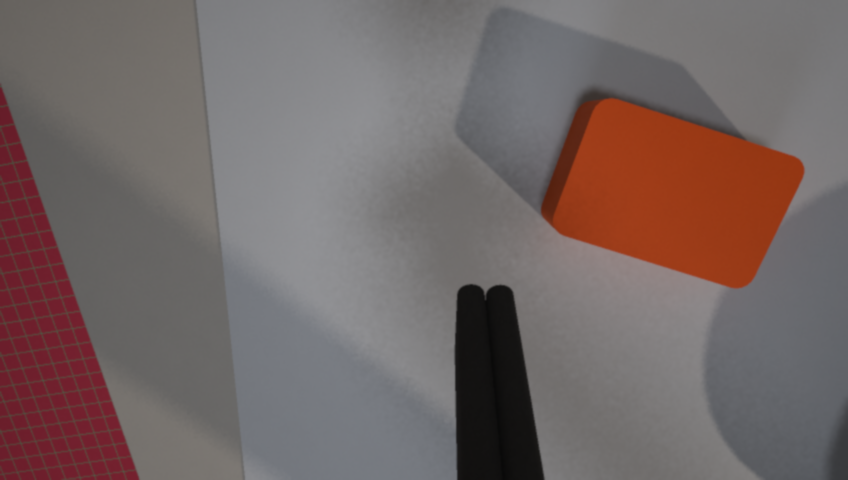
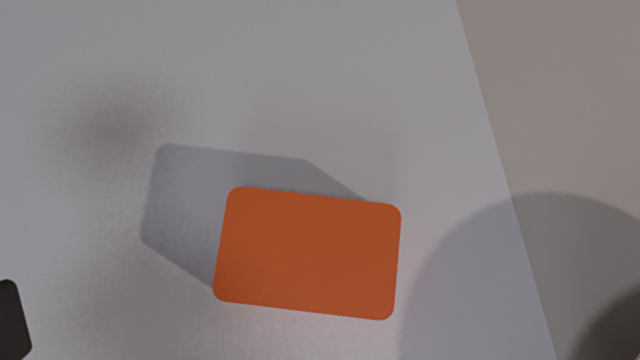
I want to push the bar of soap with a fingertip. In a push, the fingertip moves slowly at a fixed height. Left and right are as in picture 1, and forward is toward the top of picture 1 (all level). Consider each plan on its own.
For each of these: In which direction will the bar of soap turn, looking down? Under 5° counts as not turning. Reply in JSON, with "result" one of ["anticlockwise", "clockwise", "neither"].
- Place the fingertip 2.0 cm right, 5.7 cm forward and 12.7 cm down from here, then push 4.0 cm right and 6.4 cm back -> {"result": "anticlockwise"}
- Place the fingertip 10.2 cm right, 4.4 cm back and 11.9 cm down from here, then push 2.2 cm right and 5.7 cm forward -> {"result": "anticlockwise"}
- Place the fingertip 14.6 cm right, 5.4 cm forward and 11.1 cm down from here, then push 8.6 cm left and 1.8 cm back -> {"result": "anticlockwise"}
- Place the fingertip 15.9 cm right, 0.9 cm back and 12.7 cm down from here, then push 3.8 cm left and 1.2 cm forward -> {"result": "neither"}
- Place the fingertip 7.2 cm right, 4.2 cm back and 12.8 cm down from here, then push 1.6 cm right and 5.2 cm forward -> {"result": "neither"}
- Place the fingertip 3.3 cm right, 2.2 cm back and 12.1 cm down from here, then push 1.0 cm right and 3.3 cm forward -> {"result": "clockwise"}
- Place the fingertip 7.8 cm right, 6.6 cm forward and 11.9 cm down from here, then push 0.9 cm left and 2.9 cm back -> {"result": "anticlockwise"}
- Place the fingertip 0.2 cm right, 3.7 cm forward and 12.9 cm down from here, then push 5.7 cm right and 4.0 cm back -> {"result": "anticlockwise"}
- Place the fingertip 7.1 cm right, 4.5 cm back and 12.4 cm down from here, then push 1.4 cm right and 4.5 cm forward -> {"result": "neither"}
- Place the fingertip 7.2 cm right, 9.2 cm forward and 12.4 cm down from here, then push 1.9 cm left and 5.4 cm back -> {"result": "anticlockwise"}
